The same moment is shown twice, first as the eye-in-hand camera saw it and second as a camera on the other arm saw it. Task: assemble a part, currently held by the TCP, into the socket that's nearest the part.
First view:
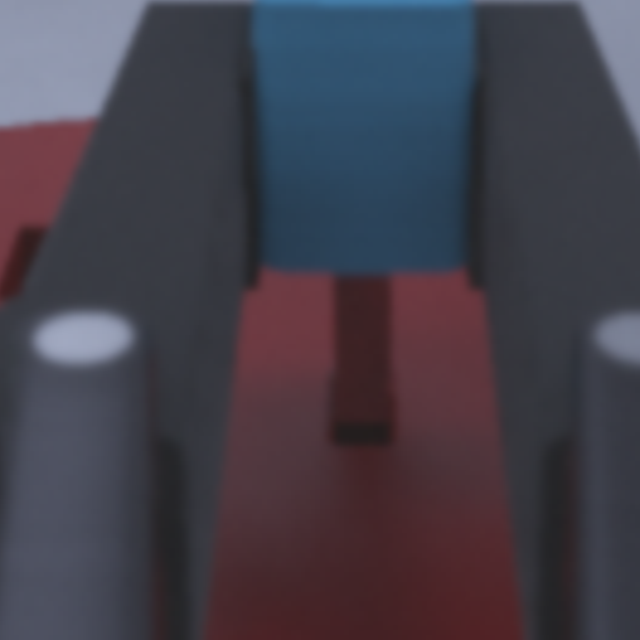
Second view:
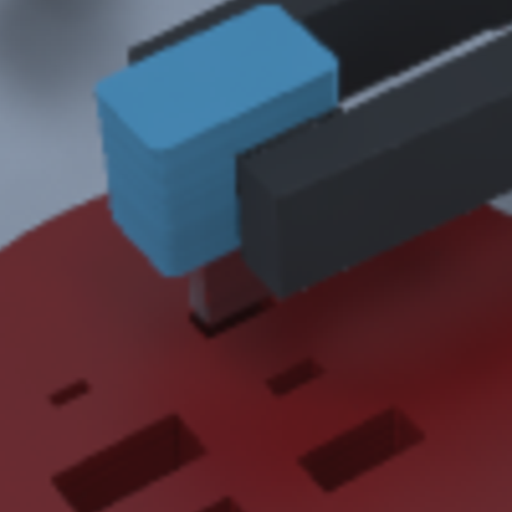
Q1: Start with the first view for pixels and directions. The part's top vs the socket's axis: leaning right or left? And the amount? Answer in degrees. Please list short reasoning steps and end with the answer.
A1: Bottom at [362, 388]
30 mm back along its center line: [363, 41]
If it were straight, that would be at [362, 40]
The difference has a component of 1.7 px right
At about 13.28 px/mm, that's 1.7 / 13.28 = 0.1 mm
Its top leans asin(0.1 / 30) = 0° that way
So: 0°
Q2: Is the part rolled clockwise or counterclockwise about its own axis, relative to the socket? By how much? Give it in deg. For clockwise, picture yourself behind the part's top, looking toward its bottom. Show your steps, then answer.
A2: Across its bottom, its midline runs from [335, 388] to [388, 388]
Matched to the socket, that would run from [335, 388] to [388, 388]
So it's rolled about 0°
So: 0°
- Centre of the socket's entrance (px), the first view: [361, 405]
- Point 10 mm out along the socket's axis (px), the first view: [361, 295]
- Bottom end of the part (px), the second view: [233, 300]
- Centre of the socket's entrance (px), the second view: [232, 309]
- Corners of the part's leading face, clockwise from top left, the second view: [192, 306], [256, 274], [273, 293], [209, 325]
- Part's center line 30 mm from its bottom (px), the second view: [219, 125]
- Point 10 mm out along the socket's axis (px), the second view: [228, 255]
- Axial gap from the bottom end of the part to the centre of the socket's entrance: 1.7 mm
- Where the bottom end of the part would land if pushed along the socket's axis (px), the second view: [233, 308]
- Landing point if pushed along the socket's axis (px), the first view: [362, 406]
